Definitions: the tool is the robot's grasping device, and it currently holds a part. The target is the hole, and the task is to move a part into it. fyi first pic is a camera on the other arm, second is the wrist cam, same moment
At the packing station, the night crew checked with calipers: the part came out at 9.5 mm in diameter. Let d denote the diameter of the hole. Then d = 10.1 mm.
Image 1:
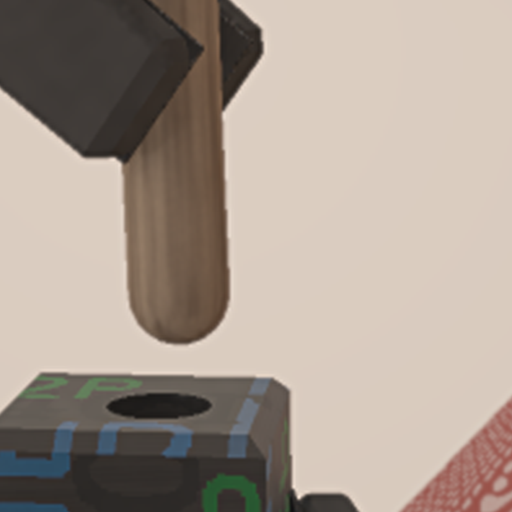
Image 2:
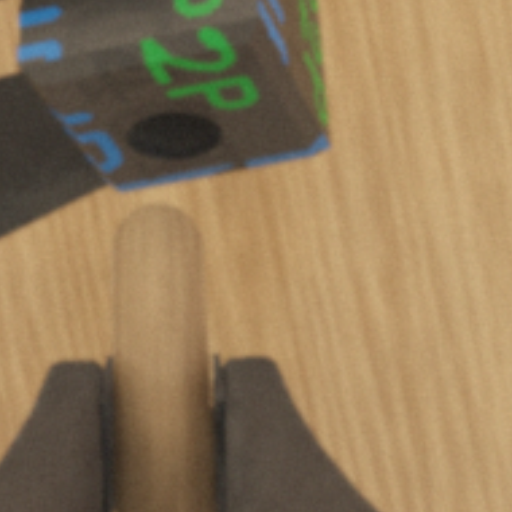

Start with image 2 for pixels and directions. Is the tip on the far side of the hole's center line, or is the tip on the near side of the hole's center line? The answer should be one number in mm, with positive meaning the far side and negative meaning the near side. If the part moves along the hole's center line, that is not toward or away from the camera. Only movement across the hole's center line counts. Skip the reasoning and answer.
3.5
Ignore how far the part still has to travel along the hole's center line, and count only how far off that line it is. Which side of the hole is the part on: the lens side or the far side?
the far side
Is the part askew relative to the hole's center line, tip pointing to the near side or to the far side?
far side
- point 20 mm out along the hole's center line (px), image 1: (155, 195)
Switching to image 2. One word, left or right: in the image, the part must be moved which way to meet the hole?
right
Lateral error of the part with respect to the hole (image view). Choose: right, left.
Left
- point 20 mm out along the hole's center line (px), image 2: (179, 315)
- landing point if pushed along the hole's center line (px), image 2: (155, 153)
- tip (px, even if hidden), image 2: (156, 210)
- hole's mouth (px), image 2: (174, 136)
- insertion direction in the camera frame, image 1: [0.02, 1.00, 0.04]
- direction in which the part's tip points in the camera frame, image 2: [-0.06, -0.77, 0.64]
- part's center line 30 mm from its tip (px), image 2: (165, 494)
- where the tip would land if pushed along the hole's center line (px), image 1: (182, 414)
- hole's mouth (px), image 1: (159, 405)
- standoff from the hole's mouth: 6.6 mm
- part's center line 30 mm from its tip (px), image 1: (166, 19)
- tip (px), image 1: (181, 343)
